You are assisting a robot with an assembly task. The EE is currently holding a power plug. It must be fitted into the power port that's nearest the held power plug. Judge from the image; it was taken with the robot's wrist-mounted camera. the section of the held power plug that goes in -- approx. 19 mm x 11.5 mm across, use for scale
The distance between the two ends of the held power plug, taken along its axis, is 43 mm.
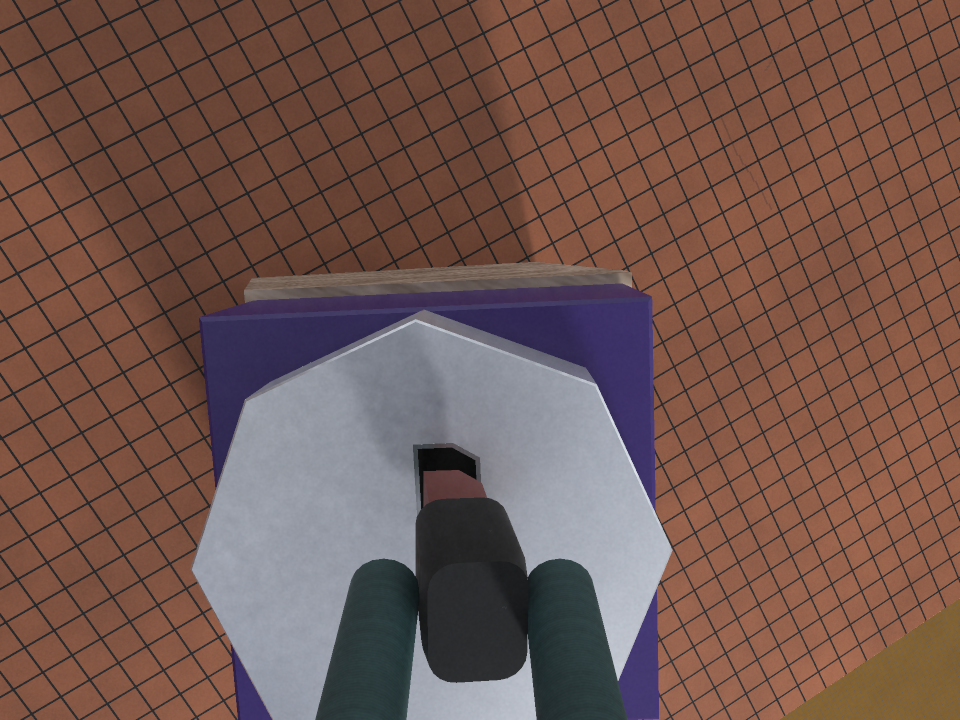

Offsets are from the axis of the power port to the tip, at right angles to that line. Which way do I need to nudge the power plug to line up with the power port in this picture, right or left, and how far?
Left, 1.5 mm

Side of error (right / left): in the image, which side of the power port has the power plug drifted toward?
Right

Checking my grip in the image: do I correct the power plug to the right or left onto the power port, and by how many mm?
Left, 1.5 mm

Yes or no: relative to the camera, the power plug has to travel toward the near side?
Yes

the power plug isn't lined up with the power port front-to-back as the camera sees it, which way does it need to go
forward, toward the camera

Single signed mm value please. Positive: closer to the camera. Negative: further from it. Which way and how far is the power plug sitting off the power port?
-1.8

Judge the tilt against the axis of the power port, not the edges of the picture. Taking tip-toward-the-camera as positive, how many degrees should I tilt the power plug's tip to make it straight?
-1.8 degrees

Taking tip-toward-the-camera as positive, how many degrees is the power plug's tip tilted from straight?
1.8 degrees

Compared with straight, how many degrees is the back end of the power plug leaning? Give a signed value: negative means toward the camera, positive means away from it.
+1.8°

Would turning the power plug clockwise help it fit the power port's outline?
No.

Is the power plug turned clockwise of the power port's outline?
Yes.

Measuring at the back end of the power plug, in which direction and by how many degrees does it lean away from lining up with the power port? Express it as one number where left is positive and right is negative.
-8.2°
